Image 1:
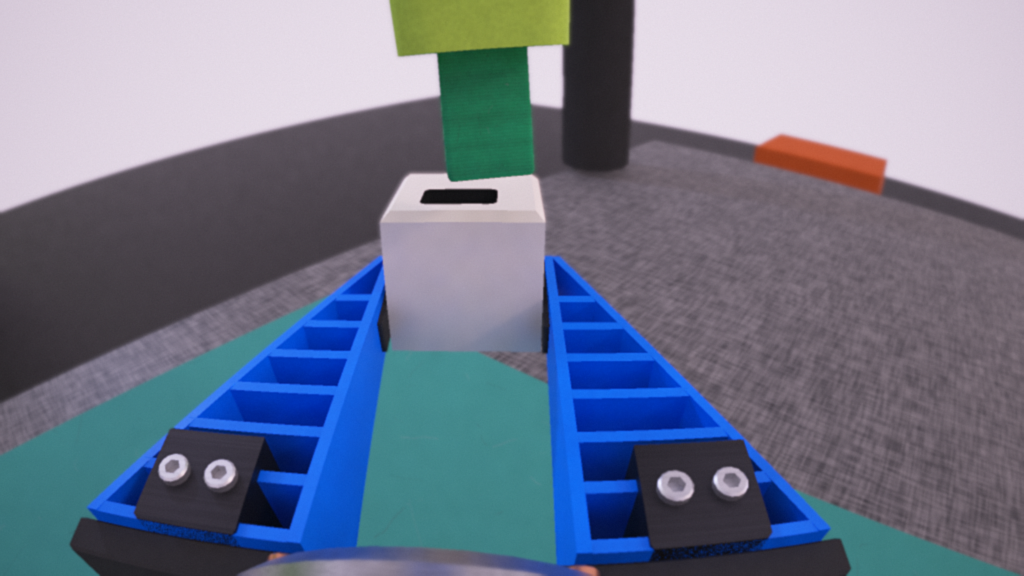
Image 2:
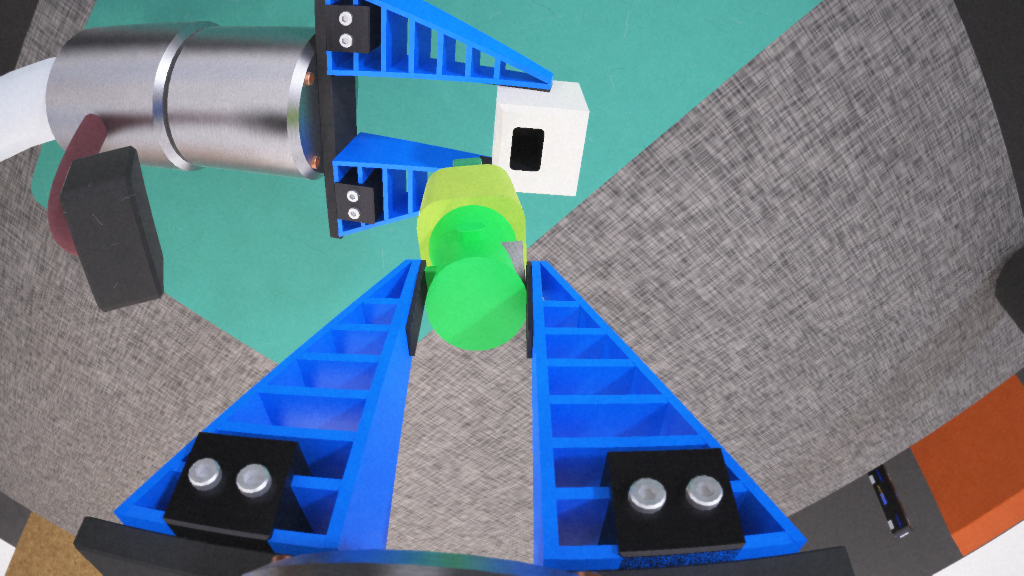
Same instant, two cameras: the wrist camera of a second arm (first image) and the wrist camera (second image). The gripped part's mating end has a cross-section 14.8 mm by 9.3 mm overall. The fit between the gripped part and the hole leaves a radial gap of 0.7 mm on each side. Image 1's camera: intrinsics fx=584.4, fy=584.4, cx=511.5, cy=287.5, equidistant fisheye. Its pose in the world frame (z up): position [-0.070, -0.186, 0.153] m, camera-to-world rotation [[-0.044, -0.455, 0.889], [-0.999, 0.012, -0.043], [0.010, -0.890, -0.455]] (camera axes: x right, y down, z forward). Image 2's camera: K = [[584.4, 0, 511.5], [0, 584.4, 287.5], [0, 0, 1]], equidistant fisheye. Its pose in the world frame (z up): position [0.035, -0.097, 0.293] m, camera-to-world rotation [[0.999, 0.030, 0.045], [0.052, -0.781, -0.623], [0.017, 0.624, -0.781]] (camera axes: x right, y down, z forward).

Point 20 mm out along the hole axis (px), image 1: (457, 102)
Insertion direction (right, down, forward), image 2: [-0.02, -0.62, 0.78]
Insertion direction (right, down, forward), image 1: [-0.01, 0.89, 0.45]
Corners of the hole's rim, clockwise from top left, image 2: (513, 126), (545, 129), (539, 172), (508, 169)
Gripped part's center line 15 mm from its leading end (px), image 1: (483, 87)
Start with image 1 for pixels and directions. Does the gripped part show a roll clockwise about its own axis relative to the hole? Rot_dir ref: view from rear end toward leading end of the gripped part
No
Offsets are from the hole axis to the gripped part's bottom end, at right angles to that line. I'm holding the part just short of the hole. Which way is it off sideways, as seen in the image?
Right.
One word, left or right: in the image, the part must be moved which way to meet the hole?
left
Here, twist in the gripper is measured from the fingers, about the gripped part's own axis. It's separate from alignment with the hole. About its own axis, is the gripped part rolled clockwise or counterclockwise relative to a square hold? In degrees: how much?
3° counterclockwise
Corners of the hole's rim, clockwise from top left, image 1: (425, 188), (498, 188), (497, 204), (418, 204)
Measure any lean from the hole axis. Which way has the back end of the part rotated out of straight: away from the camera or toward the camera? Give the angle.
Away from the camera, 4°
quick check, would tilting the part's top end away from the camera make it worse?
yes
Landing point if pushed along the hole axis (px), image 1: (489, 228)
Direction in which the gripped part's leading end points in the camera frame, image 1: [0.06, 0.92, 0.39]
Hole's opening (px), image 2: (526, 149)
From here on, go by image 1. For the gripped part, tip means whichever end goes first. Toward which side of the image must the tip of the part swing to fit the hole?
Left
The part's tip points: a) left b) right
b
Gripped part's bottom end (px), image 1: (489, 173)
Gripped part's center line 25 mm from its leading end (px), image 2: (470, 213)
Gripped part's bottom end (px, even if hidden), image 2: (468, 178)
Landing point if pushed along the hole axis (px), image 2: (469, 164)
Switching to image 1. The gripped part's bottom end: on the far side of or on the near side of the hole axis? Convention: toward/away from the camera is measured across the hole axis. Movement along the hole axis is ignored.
Near side
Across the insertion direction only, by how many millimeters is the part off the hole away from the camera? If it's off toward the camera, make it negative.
-19 mm
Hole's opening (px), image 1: (459, 196)
